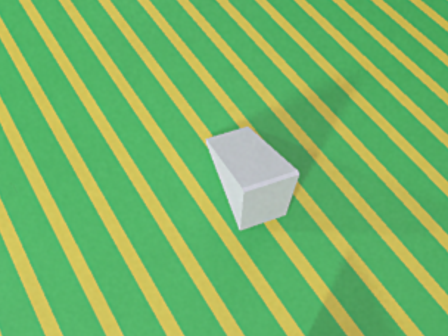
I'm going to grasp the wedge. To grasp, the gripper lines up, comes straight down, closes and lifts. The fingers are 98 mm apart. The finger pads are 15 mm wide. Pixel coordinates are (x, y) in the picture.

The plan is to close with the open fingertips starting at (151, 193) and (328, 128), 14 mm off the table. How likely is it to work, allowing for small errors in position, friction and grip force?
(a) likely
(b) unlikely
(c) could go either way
a
